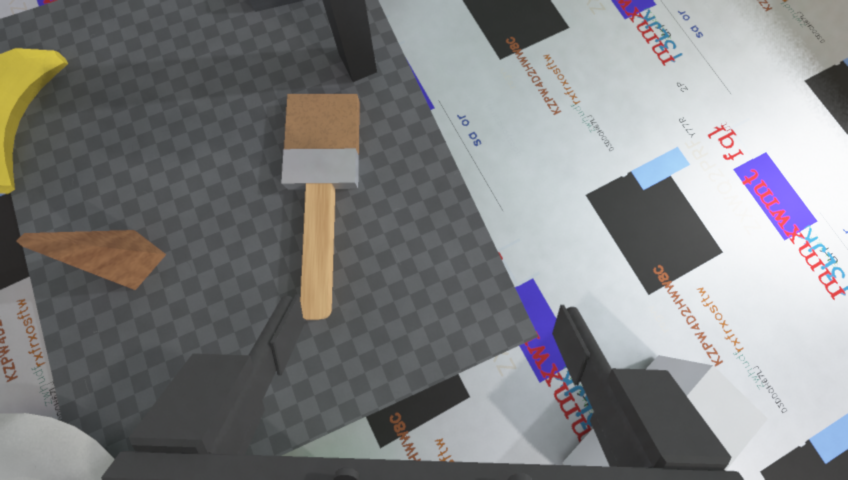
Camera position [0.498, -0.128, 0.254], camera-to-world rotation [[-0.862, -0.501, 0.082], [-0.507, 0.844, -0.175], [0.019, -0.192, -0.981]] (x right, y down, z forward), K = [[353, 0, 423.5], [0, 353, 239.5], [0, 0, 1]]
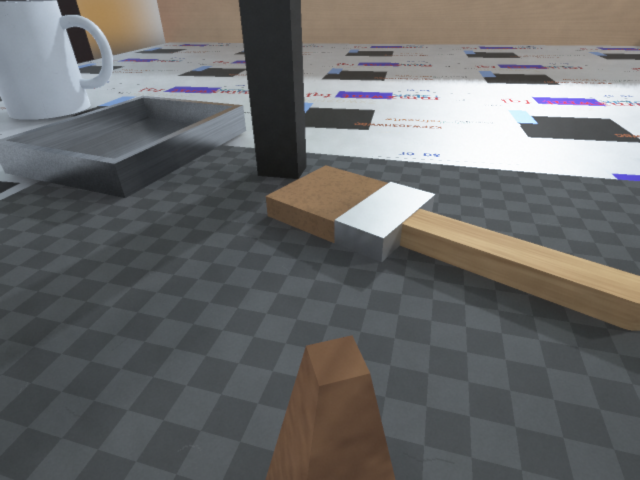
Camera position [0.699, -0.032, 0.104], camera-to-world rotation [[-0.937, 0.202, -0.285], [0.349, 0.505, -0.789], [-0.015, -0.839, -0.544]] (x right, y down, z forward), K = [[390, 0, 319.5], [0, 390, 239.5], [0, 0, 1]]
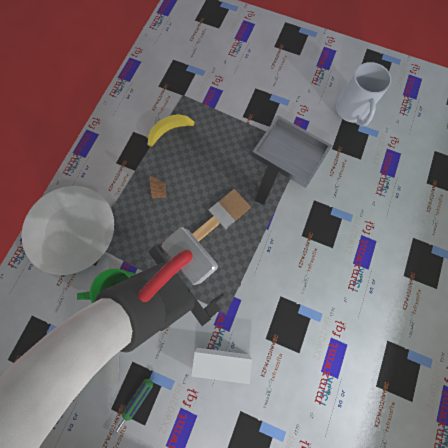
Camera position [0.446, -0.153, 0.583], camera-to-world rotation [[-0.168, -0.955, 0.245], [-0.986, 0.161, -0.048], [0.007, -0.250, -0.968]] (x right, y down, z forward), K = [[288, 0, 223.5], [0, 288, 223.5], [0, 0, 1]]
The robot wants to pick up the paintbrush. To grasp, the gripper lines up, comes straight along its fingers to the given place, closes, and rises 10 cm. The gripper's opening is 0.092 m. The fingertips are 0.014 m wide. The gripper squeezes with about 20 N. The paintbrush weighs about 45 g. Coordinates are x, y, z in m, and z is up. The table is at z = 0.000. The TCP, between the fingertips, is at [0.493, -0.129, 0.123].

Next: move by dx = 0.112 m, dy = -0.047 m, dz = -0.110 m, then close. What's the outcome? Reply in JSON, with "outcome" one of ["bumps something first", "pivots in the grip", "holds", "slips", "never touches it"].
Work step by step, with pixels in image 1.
Open fingertips: [257, 170] and [386, 175]
Their height above the table: 0.013 m
Way in: clear.
The fingers overlap it by 0.005 m from their tips.
Width at the pads: 0.052 m
Once gripped, the pads press on it head-on.
Weight: about 45 g
Center of mass: [321, 179]
The pads can hold that.
Answer: {"outcome": "holds"}

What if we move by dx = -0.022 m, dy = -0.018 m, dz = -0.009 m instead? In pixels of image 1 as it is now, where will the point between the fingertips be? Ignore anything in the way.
[500, 301]

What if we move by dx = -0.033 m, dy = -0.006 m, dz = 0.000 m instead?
[518, 346]
